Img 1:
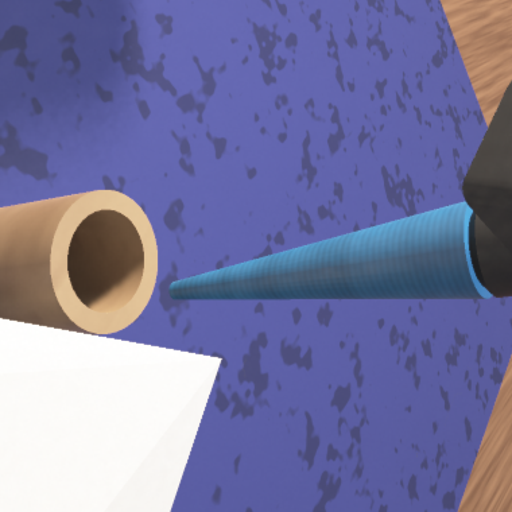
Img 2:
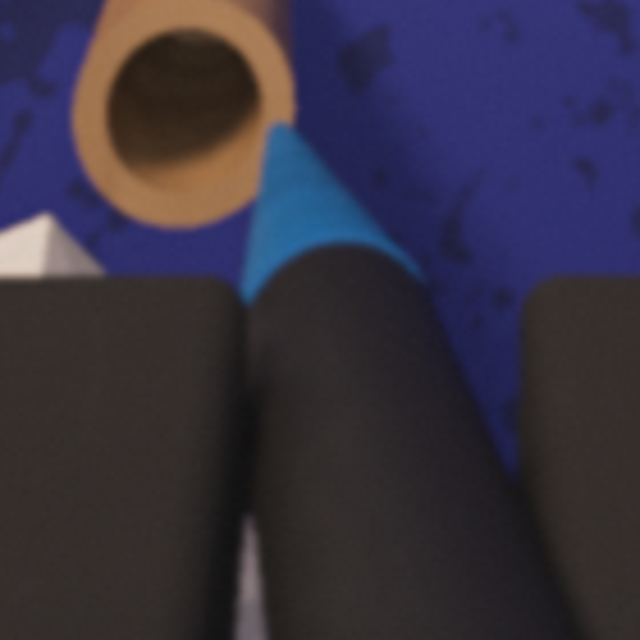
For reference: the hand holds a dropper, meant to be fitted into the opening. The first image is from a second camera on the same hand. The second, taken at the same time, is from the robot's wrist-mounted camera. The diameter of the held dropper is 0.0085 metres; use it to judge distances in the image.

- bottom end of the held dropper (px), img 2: [280, 136]
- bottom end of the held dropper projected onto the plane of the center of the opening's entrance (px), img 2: [280, 115]
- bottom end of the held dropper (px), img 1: [174, 290]
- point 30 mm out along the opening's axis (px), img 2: [148, 332]
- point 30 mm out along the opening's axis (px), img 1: [379, 222]
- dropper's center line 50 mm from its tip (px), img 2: [398, 571]
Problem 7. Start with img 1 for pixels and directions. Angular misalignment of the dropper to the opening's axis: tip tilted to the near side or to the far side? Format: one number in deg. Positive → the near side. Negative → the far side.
+5
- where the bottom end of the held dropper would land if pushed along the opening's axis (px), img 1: [144, 294]
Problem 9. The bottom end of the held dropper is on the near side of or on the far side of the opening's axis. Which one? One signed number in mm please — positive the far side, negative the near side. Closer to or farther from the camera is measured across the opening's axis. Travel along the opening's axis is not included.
+4.6
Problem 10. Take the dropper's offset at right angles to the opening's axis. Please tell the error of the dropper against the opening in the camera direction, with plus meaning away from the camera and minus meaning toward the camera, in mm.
+4.6 mm
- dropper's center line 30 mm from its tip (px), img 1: [461, 250]
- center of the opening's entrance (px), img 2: [184, 109]
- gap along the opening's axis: 3.8 mm
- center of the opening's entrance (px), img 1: [107, 260]
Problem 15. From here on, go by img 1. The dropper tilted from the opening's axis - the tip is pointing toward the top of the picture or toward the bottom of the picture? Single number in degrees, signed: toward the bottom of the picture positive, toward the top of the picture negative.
+1
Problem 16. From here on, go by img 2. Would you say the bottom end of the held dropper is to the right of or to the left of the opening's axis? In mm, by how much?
right, 5.9 mm
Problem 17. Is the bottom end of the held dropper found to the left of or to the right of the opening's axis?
right
